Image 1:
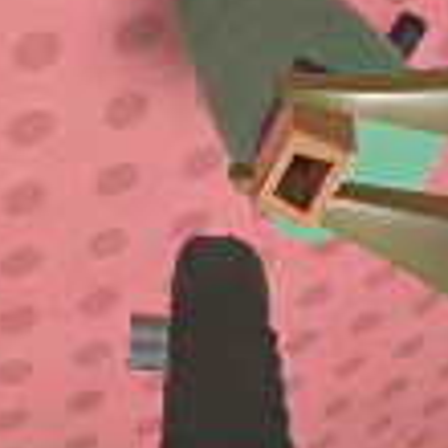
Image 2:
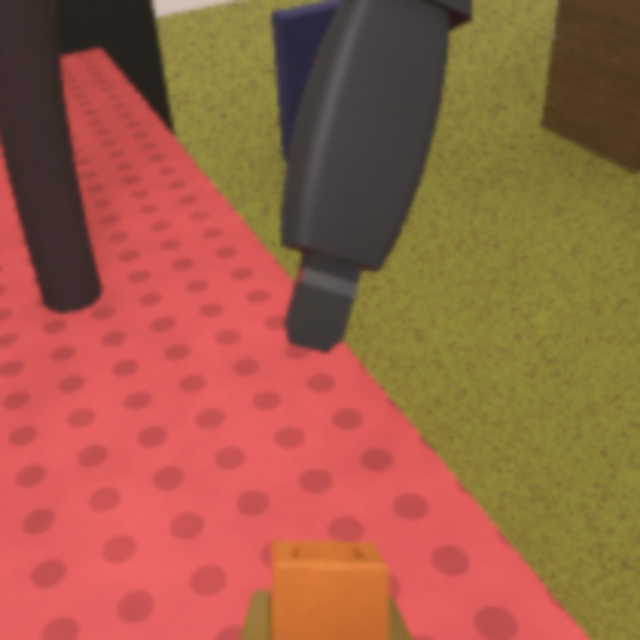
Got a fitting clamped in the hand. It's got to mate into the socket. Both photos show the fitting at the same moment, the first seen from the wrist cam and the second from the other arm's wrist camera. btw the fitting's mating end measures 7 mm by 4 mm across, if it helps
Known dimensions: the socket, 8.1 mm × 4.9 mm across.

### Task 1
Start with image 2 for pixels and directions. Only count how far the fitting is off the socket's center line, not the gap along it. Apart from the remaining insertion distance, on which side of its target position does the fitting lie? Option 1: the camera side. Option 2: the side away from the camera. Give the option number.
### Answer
2
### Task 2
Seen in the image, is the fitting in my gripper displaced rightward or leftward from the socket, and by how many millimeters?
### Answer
Leftward, 2.7 mm
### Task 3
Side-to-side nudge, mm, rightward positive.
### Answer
2.7 mm
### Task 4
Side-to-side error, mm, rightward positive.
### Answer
-2.7 mm
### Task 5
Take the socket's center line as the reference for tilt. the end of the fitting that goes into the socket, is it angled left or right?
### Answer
left
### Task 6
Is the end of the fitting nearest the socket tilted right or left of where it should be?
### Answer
left
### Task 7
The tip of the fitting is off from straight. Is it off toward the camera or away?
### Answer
toward
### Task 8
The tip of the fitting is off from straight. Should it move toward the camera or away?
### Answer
away
